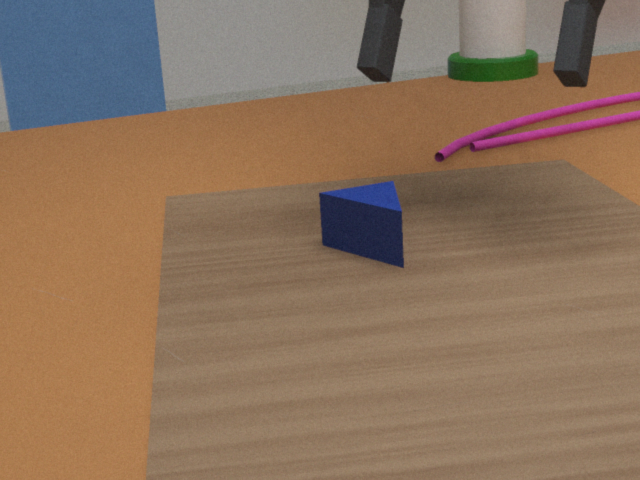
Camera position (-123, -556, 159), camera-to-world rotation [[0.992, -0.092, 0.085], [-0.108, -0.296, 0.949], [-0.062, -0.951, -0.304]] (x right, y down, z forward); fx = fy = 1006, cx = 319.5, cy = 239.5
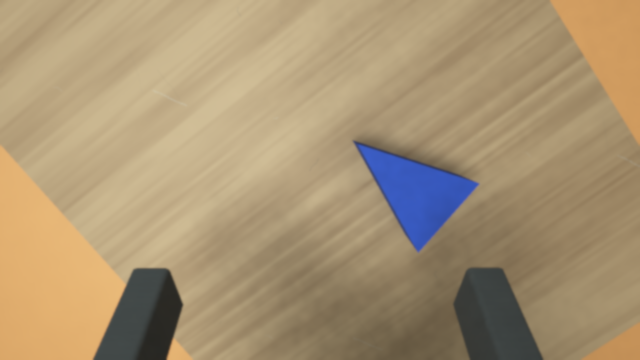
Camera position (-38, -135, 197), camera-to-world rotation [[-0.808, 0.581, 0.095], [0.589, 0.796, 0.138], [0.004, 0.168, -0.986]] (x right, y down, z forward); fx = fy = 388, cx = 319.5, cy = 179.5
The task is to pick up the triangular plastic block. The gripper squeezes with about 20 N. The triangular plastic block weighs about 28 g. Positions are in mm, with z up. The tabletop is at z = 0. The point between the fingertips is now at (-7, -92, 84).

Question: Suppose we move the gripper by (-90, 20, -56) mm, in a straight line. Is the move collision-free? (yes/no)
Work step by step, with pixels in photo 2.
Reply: Path of the gripper's tip: (318, 287) to (512, 151)
Height above the table: 84 mm to 28 mm
After 99 mm, a finger hits the triangular plastic block at (392, 177).
Answer: no
